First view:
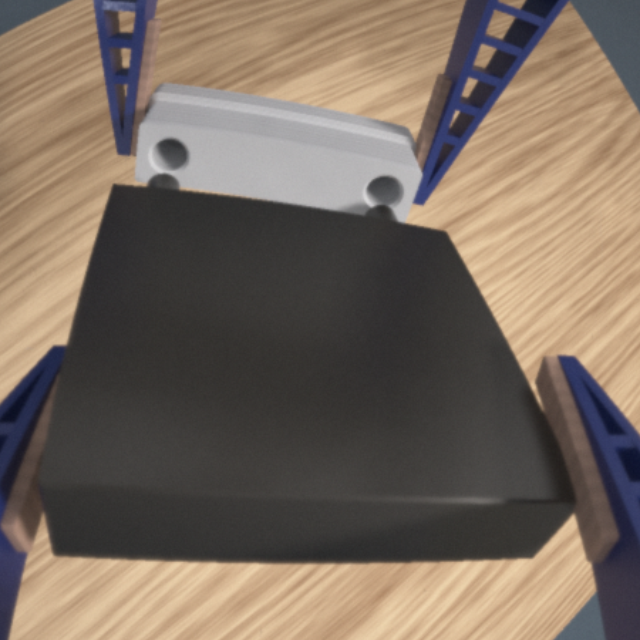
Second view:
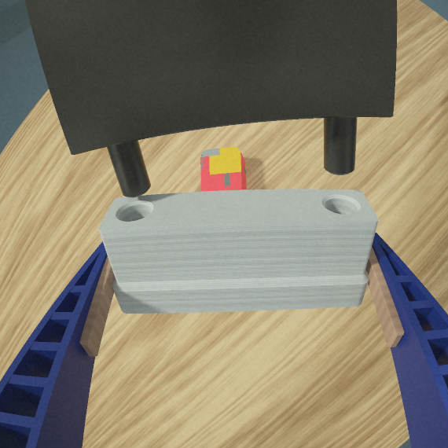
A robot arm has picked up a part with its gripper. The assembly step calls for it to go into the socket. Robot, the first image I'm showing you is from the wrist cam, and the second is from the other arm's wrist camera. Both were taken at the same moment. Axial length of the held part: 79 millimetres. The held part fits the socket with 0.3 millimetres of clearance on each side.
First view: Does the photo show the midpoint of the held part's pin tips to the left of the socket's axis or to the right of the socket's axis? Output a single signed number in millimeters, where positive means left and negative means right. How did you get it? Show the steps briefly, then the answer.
Leading end at [274, 200], socket at [277, 172]
Gap along the axis ≈ 4.3 mm
Pushed straight in, it lands at [274, 191]
Its miss has a component of 2.0 px left
Scale that way ≈ 4.82 px/mm
Offset = 2.0 / 4.82 = 0.4 mm
=> 0.4
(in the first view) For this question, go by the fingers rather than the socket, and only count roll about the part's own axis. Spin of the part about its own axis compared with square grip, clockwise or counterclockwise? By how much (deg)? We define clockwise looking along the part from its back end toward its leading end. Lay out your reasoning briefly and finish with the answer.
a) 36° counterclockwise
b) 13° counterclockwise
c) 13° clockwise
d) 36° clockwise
Across its leading end, its midline runs from [146, 185] to [393, 220]
Square in the fingers, that would run from [147, 211] to [398, 195]
So it's rolled about 13° clockwise
=> c
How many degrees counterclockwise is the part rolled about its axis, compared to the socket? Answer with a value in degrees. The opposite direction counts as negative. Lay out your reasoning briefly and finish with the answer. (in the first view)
Across its leading end, its midline runs from [146, 185] to [393, 220]
Matched to the socket, that would run from [146, 187] to [393, 218]
So it's rolled about 1° clockwise
=> -1
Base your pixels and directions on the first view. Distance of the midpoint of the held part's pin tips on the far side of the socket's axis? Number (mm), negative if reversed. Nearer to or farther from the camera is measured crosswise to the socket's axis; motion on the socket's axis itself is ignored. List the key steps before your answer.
The first view: leading end at [274, 200], socket at [277, 172]
The second view: leading end at [235, 177], socket at [237, 205]
Let g be the gap along the axis, d the offset away from the first view's camera, and s the offset to the right in the first view
s ≈ -0.4 mm
In the first view it looks 5.9 mm out along the axis: 0.41 g + 0.91 d = 5.9
In the second view it looks 6.0 mm out along the axis: 0.86 g + 0.5 d - 0.07 s = 6.0
Solving: g = 4.3 mm, d = 4.5 mm
=> 4.5
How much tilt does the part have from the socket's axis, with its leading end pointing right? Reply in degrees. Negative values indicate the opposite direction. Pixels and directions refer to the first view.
-6
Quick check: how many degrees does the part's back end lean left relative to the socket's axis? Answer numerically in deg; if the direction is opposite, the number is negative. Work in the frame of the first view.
-6
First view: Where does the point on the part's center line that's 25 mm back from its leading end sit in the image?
[285, 265]
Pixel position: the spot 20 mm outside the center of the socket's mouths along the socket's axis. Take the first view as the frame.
[275, 216]
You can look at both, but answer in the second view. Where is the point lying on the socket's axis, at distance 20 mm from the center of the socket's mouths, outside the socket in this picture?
[234, 114]
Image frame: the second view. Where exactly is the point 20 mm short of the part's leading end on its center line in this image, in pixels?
[222, 88]
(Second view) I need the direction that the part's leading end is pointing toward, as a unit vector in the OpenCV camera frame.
[0.10, 0.71, 0.69]
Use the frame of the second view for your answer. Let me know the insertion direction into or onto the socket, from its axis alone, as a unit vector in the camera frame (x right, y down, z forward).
[0.01, 0.73, 0.69]
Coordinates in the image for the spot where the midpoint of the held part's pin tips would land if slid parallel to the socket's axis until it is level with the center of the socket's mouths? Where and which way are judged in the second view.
[236, 194]
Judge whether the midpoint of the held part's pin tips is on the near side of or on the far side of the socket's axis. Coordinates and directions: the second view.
far side
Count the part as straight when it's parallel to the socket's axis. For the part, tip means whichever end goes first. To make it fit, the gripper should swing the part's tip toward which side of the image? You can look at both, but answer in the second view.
Left
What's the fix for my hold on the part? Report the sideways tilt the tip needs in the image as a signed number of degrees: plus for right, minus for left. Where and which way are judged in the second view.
-6°
